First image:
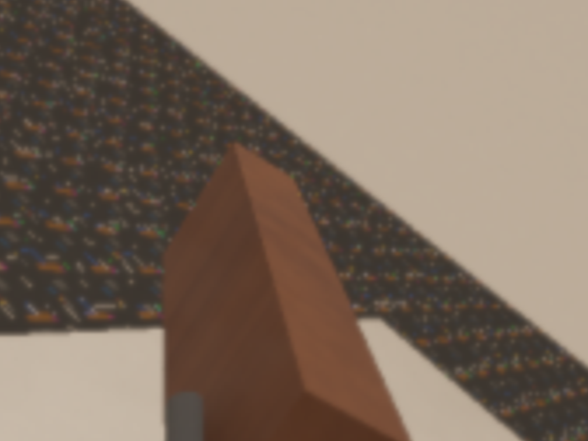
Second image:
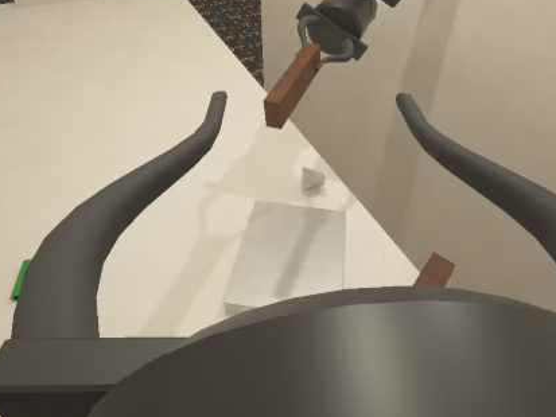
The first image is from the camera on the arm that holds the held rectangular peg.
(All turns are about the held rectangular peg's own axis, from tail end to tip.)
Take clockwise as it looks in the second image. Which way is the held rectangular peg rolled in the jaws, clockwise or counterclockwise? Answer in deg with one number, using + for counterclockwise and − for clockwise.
+31
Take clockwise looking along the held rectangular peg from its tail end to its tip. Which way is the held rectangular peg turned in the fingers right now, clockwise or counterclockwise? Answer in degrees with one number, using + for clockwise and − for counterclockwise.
+31
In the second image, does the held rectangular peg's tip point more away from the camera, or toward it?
toward
